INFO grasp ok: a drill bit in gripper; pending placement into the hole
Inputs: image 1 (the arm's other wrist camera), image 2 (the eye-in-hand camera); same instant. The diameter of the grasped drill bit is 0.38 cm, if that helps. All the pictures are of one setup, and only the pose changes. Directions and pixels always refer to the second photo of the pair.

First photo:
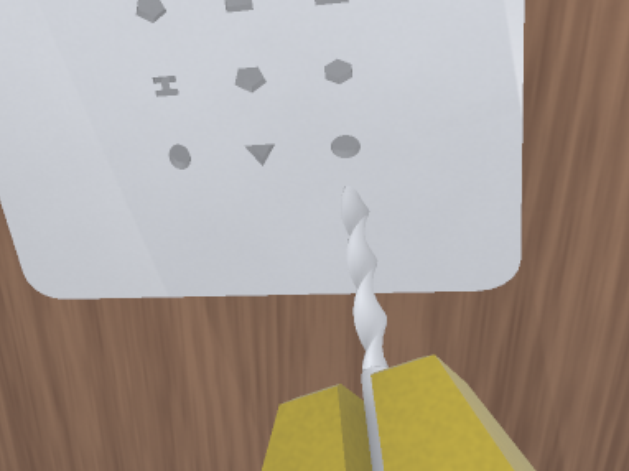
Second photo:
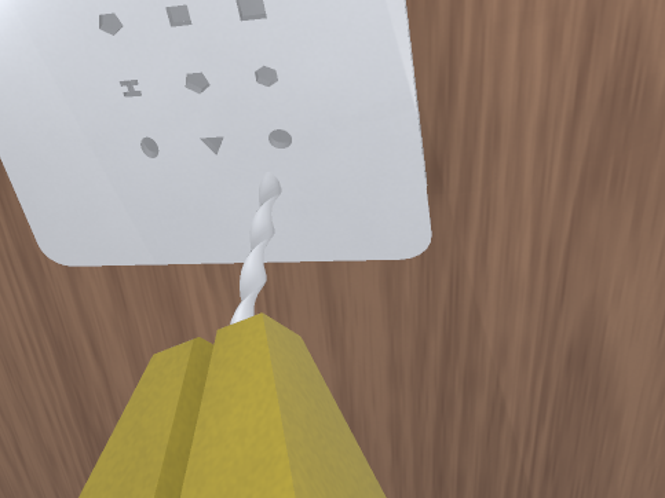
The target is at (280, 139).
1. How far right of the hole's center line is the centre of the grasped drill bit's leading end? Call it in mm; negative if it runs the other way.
0

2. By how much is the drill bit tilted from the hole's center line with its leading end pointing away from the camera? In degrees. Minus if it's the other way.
0

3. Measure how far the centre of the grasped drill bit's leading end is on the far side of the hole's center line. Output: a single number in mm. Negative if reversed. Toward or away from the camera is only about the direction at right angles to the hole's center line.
0

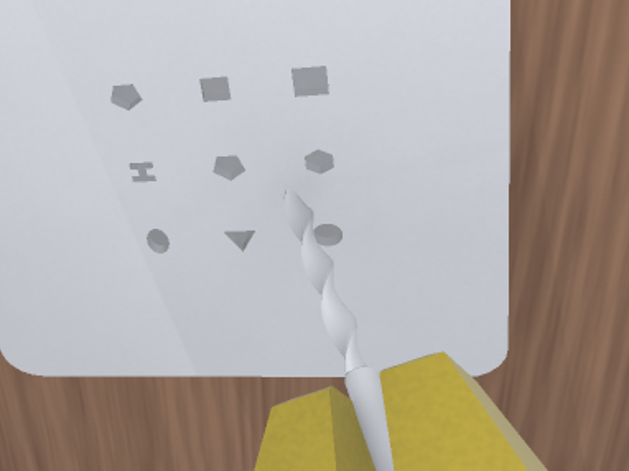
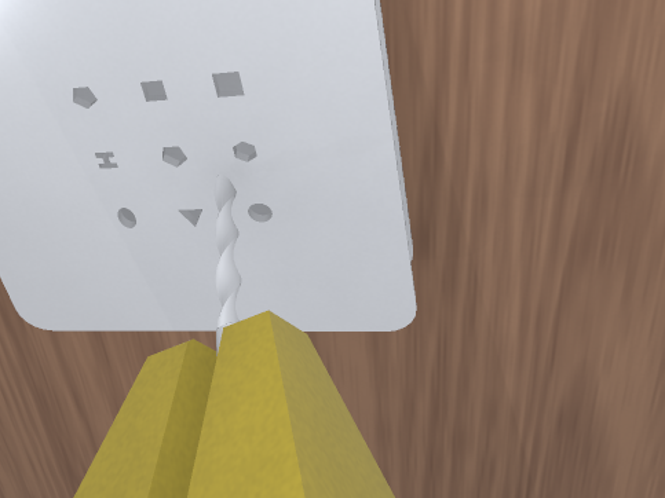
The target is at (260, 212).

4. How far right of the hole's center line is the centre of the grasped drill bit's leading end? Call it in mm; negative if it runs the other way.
-7

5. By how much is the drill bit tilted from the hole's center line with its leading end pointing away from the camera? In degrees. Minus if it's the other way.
3

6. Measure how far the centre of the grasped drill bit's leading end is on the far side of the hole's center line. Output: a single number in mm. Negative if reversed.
-7

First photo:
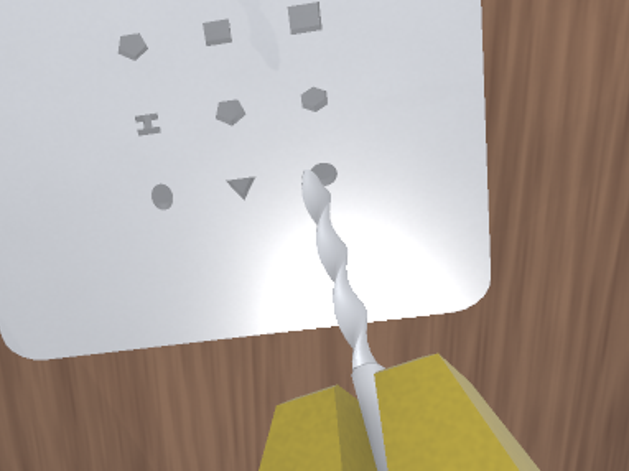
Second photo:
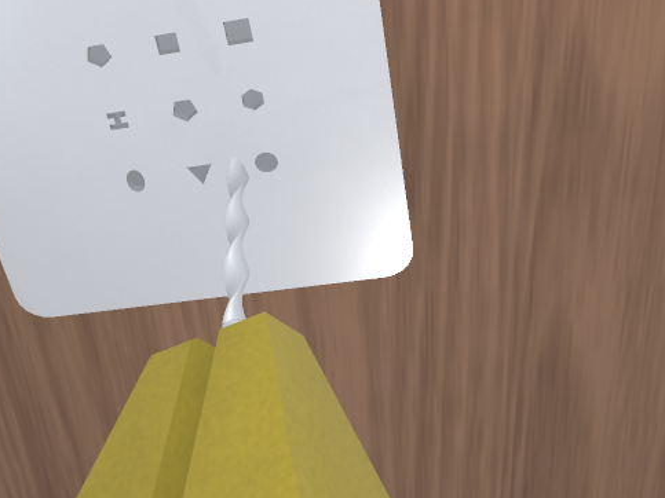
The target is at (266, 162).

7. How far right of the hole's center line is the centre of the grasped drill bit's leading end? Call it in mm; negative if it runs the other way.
-5

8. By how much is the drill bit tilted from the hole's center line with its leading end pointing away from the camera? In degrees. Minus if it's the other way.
-10

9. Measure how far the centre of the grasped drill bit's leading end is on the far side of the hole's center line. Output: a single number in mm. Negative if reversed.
-7

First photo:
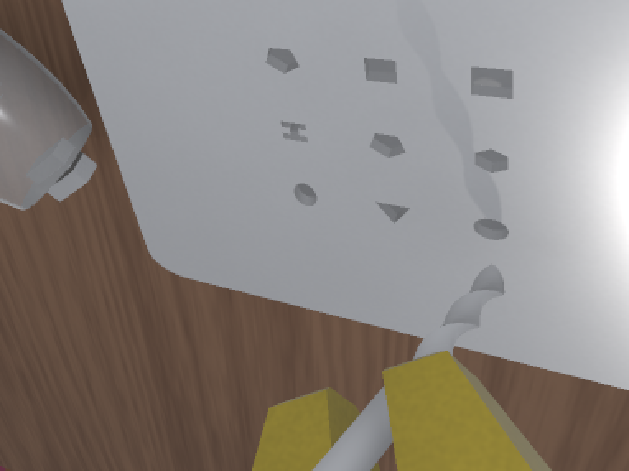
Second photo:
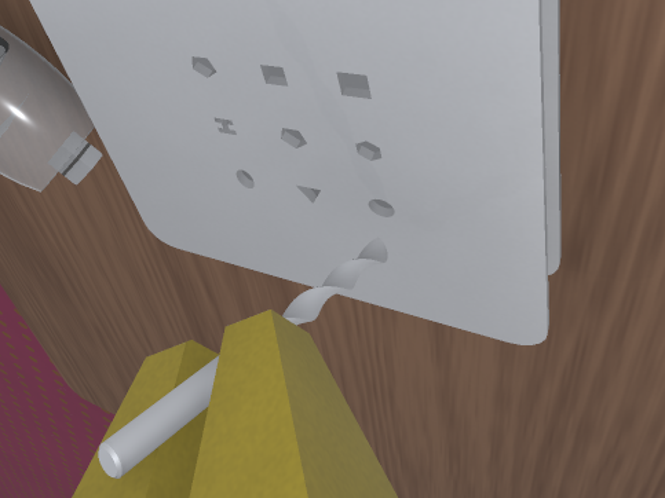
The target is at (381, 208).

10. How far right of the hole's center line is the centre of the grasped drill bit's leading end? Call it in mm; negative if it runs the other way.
2

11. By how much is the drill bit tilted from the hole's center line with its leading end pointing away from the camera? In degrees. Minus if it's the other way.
21

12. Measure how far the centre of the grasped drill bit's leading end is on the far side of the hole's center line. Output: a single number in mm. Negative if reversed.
3
